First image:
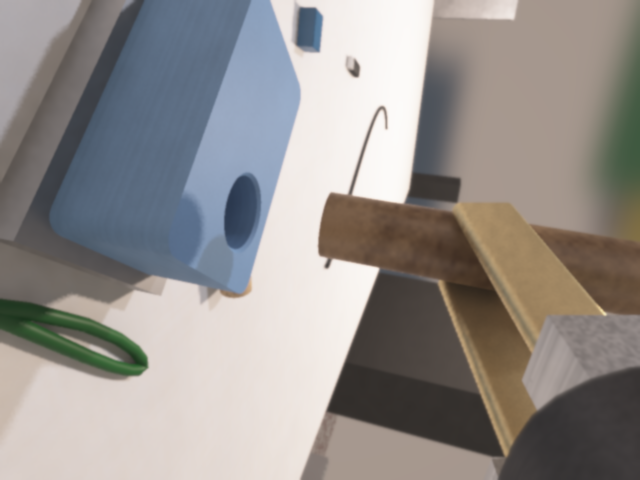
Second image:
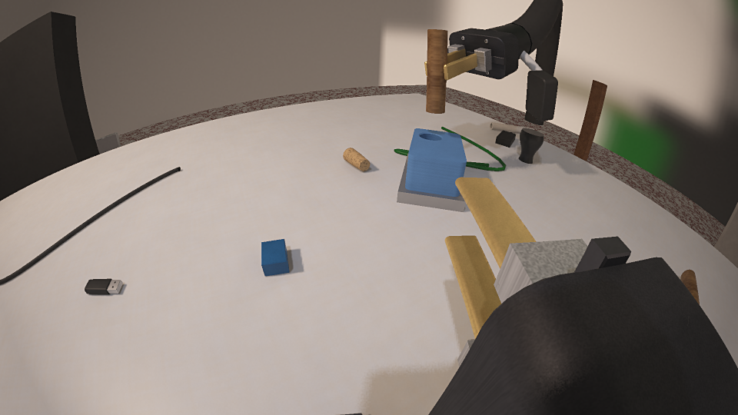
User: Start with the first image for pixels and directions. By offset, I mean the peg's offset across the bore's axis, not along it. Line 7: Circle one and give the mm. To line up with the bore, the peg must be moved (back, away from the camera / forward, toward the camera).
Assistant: Back, away from the camera, 1.7 mm

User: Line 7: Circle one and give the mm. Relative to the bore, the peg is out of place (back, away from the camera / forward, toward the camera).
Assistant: Forward, toward the camera, 1.7 mm

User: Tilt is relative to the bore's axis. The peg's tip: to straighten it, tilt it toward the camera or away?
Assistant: Away, by 3°.

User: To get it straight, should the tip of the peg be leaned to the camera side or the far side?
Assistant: Lean it 3° to the far side.

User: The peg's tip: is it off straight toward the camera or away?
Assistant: Toward, by 3°.
